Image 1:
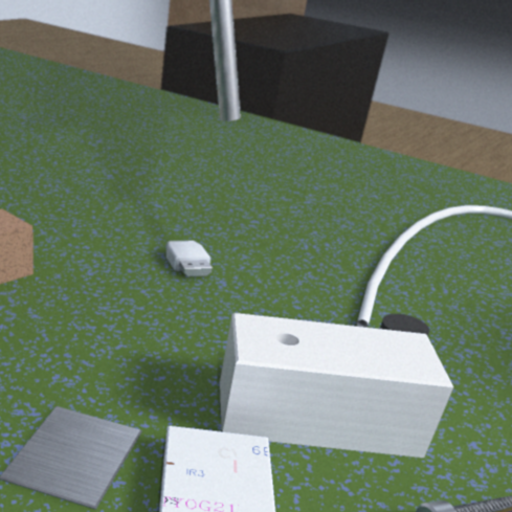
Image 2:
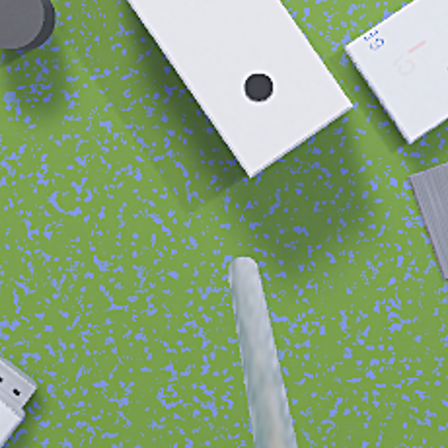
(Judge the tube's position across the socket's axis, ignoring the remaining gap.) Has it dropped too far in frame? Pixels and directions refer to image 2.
Yes
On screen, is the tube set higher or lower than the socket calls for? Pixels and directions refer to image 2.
lower
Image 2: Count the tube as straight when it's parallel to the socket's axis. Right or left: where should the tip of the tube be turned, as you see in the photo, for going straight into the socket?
right
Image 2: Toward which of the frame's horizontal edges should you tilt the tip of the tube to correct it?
Toward the bottom edge
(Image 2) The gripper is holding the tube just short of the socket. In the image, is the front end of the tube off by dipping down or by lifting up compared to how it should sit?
up
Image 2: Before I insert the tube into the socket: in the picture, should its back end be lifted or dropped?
Lifted
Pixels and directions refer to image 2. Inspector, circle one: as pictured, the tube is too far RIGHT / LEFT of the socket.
Left
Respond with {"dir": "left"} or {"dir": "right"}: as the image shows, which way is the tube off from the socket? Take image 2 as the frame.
{"dir": "left"}
